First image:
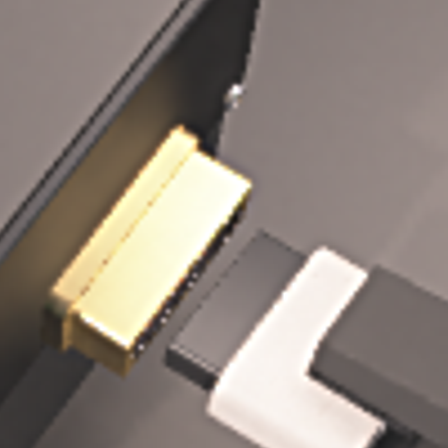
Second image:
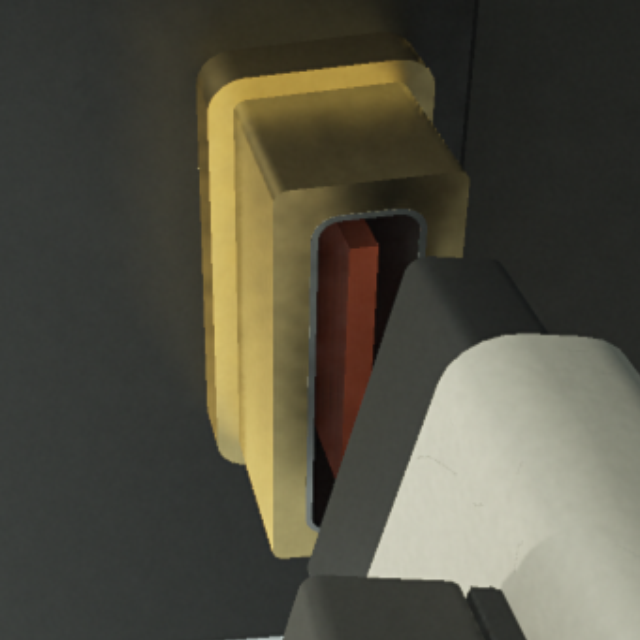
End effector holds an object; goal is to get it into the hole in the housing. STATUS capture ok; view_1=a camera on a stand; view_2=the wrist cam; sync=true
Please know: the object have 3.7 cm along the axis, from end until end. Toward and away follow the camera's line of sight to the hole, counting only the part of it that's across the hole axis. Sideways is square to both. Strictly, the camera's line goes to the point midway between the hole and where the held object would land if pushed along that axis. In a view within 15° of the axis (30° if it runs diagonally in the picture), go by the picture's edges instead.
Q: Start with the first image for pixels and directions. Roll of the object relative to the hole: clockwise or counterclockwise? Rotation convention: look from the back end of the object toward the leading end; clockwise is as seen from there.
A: Clockwise

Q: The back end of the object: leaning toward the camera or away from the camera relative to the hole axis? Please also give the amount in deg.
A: 1° away

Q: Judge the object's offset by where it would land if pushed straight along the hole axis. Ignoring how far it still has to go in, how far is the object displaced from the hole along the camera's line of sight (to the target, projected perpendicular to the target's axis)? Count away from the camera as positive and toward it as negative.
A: +1 mm

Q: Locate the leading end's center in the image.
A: (212,295)

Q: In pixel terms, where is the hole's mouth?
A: (187,280)

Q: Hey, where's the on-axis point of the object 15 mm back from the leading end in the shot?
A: (285,340)

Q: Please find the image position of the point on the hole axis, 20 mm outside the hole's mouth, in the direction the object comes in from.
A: (285,340)

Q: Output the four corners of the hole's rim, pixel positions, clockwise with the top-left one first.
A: (240,203), (236,222), (134,359), (137,341)

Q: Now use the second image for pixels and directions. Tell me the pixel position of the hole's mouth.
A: (361,384)

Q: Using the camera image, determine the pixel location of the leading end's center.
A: (397,429)

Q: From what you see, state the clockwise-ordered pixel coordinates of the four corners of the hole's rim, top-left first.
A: (318,222), (421,211), (398,522), (311,530)

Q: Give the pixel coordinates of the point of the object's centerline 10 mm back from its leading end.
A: (452,546)

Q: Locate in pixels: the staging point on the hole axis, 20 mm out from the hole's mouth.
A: (466,624)

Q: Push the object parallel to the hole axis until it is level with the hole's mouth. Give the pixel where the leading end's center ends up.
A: (374,379)

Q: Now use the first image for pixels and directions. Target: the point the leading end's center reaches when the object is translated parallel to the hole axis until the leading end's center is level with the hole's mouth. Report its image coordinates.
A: (188,281)
